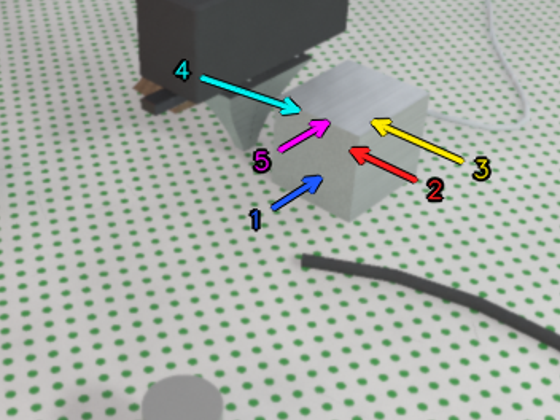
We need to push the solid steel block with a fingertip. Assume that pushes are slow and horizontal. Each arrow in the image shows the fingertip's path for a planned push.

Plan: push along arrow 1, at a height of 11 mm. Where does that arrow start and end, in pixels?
From [273, 207] to [319, 178]

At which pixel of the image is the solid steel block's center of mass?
[348, 138]

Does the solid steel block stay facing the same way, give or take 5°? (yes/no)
yes
